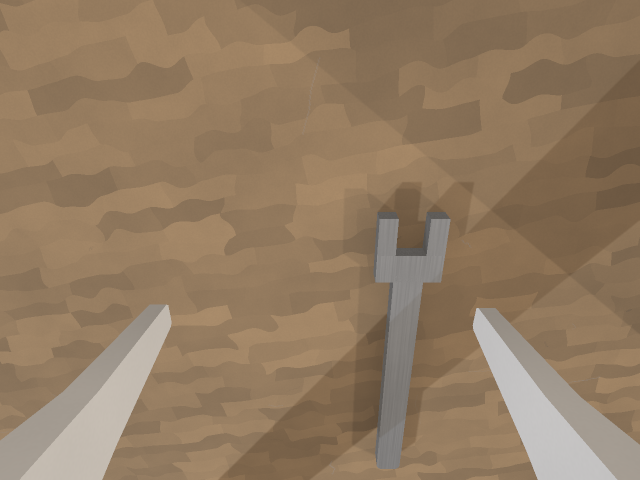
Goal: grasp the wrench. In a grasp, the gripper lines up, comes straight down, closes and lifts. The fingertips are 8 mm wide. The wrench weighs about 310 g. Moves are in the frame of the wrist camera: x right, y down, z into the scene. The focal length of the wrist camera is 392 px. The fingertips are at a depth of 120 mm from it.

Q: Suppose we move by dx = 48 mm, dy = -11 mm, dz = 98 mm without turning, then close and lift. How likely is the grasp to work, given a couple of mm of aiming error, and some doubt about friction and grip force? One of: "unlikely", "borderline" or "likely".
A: borderline
